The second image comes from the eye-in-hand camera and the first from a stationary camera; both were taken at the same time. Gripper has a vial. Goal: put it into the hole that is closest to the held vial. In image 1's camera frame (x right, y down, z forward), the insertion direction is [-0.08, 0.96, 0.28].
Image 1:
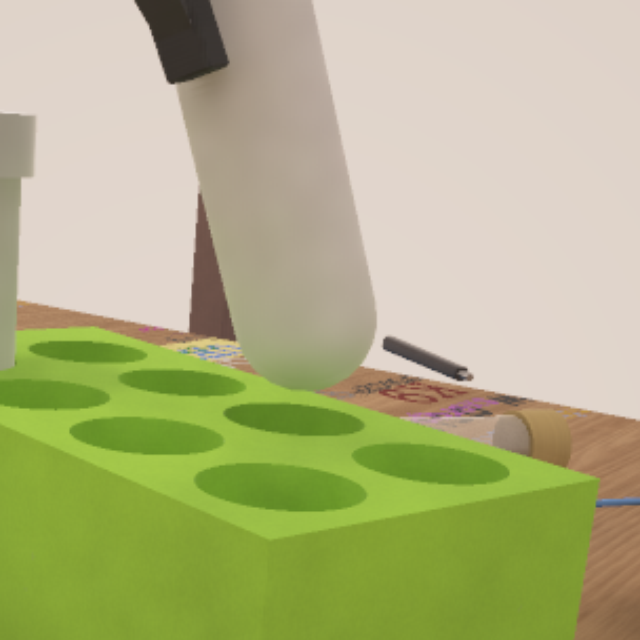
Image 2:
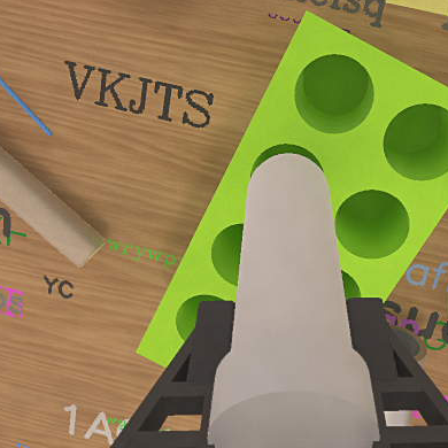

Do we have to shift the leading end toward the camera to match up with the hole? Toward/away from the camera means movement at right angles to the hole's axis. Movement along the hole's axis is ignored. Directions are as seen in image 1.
No
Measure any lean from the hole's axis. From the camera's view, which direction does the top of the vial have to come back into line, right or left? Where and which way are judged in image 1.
Right
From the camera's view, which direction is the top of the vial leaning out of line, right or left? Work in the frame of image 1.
Left
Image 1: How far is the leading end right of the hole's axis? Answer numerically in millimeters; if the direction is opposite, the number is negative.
4.6
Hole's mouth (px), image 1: (294, 418)
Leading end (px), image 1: (320, 386)
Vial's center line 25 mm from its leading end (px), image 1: (292, 260)
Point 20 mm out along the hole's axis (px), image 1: (303, 318)
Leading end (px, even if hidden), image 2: (287, 172)
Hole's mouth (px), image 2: (287, 180)
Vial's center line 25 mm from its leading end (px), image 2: (288, 215)
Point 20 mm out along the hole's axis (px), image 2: (280, 197)
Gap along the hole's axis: 7.4 mm
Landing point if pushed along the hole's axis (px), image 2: (290, 167)
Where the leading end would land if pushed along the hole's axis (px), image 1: (316, 423)
